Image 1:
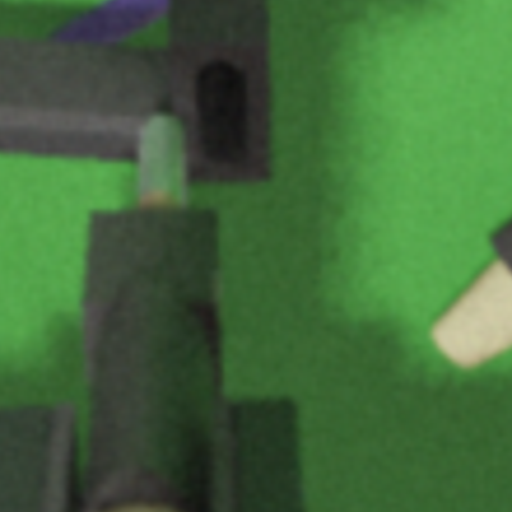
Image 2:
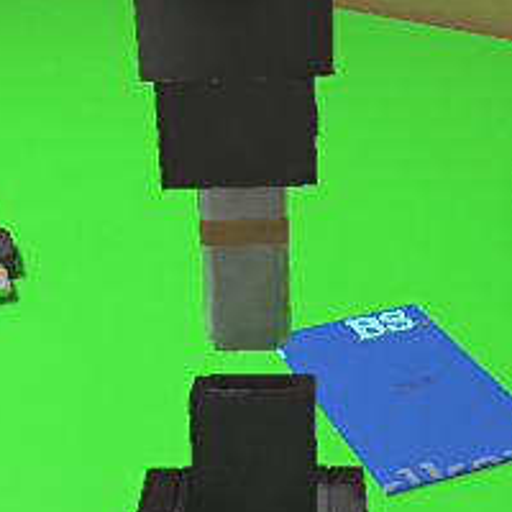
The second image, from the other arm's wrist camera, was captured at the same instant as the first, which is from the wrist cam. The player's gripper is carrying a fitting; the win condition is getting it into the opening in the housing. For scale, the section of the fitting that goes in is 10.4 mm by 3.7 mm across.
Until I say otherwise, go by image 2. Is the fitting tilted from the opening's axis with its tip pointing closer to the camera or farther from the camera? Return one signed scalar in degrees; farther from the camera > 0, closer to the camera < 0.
1

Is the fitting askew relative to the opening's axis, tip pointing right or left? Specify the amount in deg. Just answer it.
1° right

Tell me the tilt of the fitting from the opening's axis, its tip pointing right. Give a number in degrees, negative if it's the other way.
1

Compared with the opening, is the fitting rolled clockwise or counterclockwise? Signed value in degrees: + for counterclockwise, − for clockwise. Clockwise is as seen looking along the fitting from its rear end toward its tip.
0

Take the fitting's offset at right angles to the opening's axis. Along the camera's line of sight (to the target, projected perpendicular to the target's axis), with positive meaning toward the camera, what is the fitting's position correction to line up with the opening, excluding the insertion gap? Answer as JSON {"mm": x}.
{"mm": -5}

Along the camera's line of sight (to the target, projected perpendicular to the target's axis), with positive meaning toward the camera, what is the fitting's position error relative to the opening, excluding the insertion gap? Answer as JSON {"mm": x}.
{"mm": 5}
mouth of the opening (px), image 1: (222, 117)
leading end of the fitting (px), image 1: (165, 154)
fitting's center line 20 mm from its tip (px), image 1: (158, 297)
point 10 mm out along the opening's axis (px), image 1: (224, 183)
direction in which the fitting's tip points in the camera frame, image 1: [-0.02, -0.62, 0.79]
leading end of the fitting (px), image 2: (249, 347)
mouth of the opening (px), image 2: (253, 382)
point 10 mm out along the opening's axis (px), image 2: (252, 304)
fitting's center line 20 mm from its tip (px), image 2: (241, 178)
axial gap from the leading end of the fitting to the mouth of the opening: 6 mm
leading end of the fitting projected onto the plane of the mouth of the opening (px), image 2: (250, 394)
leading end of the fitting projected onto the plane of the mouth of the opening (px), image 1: (165, 116)
